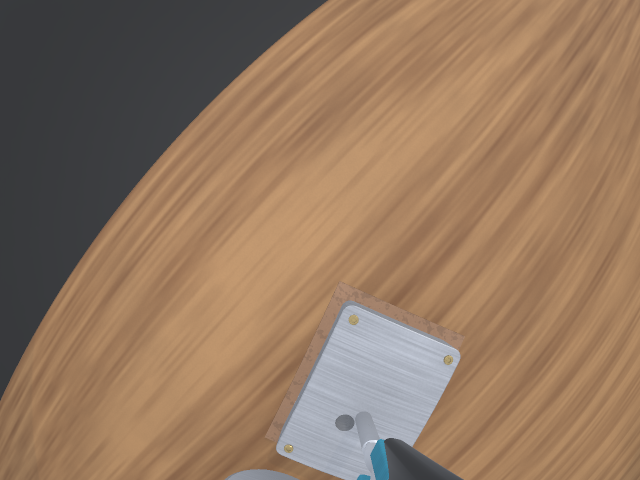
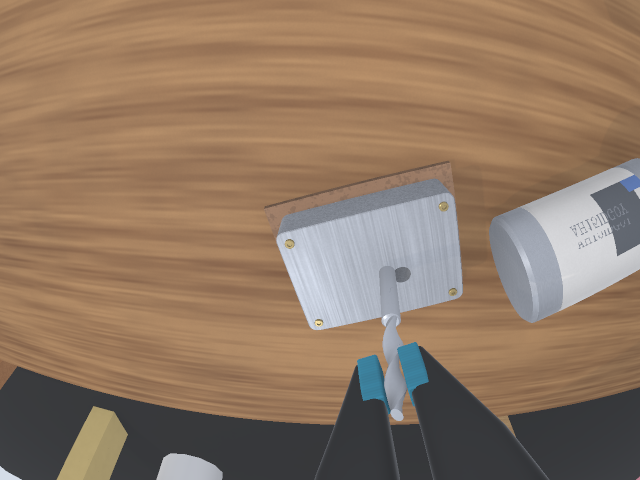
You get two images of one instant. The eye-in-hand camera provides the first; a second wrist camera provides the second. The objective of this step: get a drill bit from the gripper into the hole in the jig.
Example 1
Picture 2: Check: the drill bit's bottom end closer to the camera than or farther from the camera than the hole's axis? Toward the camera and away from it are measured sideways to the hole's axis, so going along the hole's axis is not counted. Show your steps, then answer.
Picture 2: leading end at (386, 271), hole at (401, 274)
Picture 1: leading end at (363, 418), hole at (344, 422)
Let g be the gap along the axis, d the offset away from picture 2's camera, and s the offset to the right in picture 2
s ≈ -6.0 mm
In picture 2 it looks -3.3 mm out along the axis: 0.57 g + 0.82 d + 0.03 s = -3.3
In picture 1 it looks -1.4 mm out along the axis: 0.44 g - 0.37 d + 0.82 s = -1.4
Solving: g = 3.0 mm, d = -5.9 mm
Answer: Closer

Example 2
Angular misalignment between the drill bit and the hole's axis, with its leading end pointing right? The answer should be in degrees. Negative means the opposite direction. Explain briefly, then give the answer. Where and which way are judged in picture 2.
Leading end at (386, 271)
50 mm back along its center line: (393, 357)
If it were straight, that would be at (407, 354)
The difference has a component of 13.8 px left
At about 3.07 px/mm, that's 13.8 / 3.07 = 4.5 mm
Its rear end leans asin(4.5 / 50) = 5° that way, so its leading end points right
Answer: 5

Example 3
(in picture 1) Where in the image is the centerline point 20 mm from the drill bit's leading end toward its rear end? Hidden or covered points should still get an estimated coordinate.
(368, 436)

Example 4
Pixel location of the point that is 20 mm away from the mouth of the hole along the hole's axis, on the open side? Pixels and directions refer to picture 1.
(345, 444)

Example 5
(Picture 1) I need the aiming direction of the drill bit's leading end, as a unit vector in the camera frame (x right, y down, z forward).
[0.02, 0.15, 0.99]

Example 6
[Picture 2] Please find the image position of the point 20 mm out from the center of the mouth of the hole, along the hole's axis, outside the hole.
(410, 301)

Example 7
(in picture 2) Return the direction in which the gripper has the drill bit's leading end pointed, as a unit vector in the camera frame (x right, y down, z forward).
[0.10, -0.49, 0.87]

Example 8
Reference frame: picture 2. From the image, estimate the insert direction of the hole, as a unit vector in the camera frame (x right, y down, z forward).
[0.02, -0.46, 0.89]

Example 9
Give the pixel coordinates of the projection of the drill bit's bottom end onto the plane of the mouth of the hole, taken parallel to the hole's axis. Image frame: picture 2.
(386, 268)

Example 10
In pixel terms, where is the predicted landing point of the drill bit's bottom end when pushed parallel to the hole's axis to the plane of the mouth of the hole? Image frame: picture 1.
(362, 415)

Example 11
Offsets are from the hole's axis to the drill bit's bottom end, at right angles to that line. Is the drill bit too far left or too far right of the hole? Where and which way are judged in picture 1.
right
